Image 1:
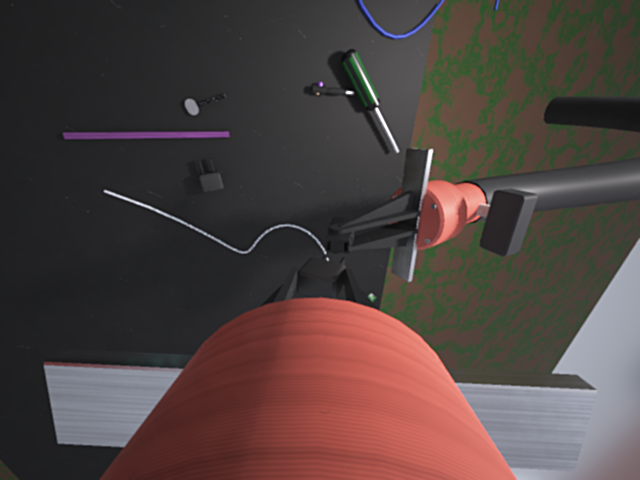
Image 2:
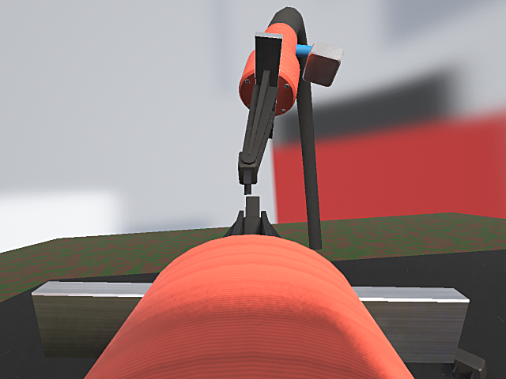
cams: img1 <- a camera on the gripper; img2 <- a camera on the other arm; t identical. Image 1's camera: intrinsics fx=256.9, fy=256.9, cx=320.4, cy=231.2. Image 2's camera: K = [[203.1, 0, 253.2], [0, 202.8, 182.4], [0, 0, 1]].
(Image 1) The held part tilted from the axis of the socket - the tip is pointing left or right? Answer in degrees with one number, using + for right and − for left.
10
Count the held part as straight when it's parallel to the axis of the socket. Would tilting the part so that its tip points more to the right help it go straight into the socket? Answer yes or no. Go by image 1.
no
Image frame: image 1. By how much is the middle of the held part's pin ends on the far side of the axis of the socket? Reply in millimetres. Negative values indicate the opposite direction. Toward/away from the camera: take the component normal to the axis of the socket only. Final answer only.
4
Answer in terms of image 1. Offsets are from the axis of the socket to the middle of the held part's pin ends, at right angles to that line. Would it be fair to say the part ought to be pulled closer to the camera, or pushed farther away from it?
pulled
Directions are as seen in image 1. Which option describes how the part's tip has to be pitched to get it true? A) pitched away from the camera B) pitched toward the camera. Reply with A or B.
A
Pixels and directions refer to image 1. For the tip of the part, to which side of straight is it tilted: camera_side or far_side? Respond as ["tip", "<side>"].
["tip", "camera_side"]
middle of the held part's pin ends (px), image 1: [335, 259]
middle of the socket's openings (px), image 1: [337, 246]
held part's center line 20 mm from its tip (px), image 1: [325, 273]
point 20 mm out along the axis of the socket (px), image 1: [334, 258]
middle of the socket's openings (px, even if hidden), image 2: [252, 202]
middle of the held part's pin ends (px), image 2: [247, 189]
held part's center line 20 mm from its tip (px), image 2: [247, 173]
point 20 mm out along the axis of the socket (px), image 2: [253, 181]
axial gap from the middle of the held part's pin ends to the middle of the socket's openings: 12 mm
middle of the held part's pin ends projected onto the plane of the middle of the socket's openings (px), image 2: [247, 202]
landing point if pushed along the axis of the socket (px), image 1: [337, 251]
